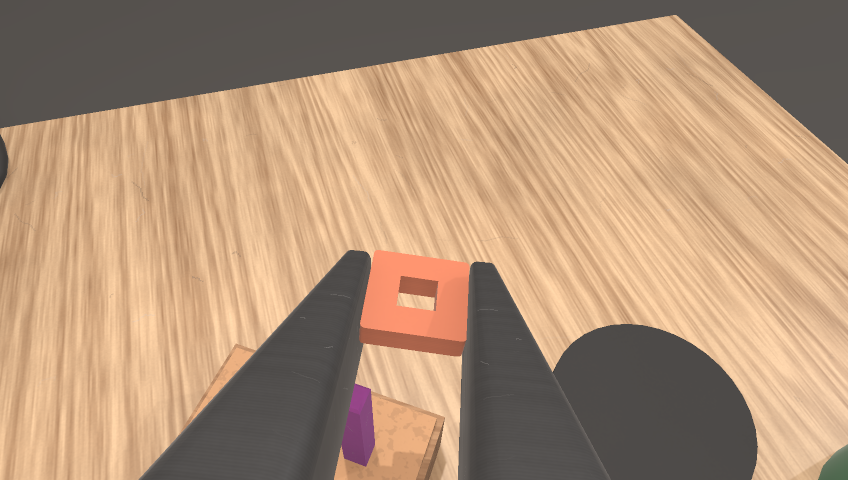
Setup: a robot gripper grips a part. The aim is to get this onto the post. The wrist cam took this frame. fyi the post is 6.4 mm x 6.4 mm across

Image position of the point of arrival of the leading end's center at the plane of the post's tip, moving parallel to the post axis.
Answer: [411, 374]

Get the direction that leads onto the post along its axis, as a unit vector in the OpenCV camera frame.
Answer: [-0.03, 0.63, 0.78]

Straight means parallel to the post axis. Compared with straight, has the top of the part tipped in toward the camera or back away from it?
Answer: It has tipped 4.9 degrees back away from the camera.

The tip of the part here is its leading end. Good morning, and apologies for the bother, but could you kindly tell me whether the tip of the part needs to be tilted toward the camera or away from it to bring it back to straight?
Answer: Away

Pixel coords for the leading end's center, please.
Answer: [414, 309]

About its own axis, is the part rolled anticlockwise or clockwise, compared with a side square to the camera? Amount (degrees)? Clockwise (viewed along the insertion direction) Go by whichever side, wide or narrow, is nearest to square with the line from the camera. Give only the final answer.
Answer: Anticlockwise, 2.8°

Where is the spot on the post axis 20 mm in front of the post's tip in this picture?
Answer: [345, 352]

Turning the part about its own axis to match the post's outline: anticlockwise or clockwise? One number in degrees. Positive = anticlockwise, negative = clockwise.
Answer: -13.9

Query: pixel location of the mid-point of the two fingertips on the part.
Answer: [418, 287]

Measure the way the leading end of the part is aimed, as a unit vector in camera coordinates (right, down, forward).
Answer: [-0.11, 0.70, 0.71]

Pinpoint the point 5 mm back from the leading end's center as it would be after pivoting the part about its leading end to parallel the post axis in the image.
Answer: [415, 295]

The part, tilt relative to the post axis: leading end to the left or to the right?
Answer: Left

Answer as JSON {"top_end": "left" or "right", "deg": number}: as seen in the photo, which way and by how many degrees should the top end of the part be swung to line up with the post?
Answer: {"top_end": "left", "deg": 5.3}

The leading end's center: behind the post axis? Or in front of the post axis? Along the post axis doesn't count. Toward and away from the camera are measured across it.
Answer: Behind
